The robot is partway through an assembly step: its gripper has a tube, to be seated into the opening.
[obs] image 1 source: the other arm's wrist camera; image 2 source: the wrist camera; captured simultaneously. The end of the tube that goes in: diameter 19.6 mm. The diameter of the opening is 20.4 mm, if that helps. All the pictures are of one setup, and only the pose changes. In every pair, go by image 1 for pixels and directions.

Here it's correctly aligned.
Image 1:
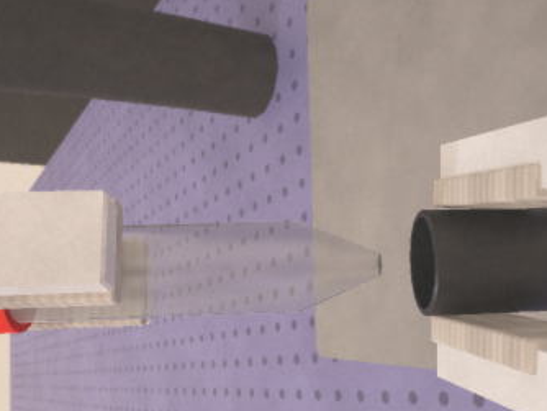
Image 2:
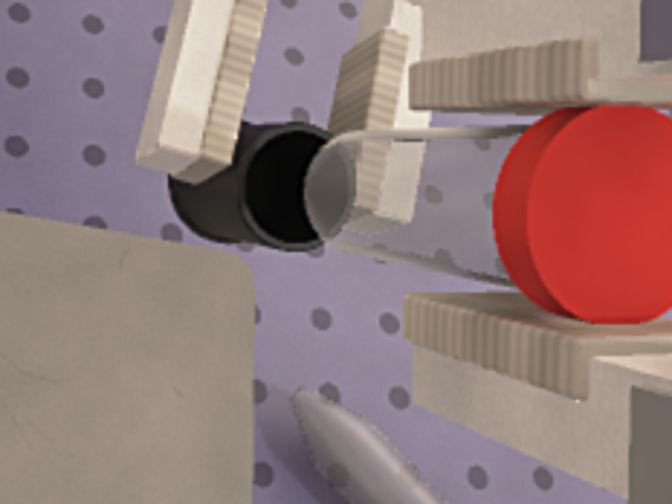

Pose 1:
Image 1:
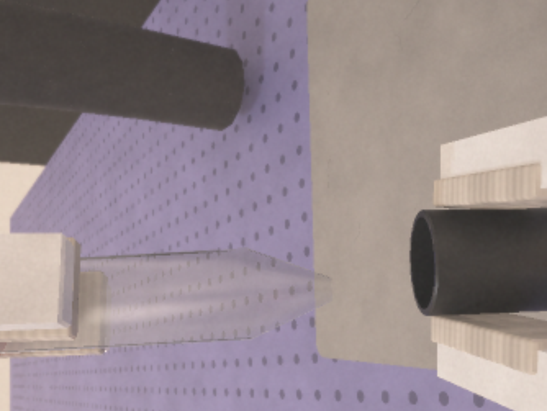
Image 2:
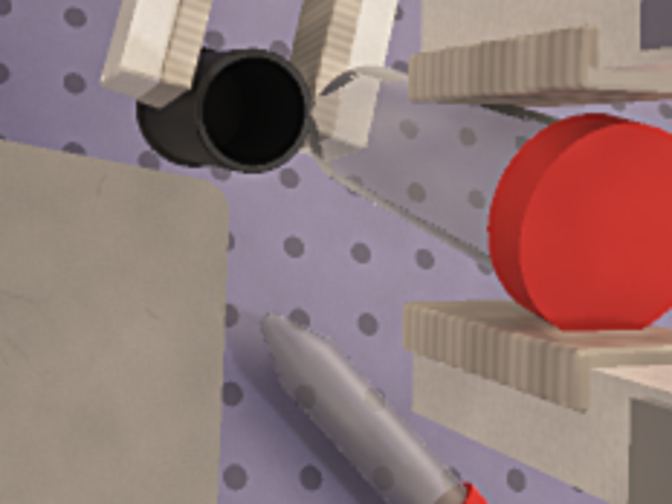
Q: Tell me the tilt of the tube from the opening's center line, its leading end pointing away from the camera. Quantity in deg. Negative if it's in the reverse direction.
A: -8
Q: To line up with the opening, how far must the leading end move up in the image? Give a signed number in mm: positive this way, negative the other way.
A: 5.0
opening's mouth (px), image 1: (421, 262)
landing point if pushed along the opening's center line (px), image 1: (425, 285)
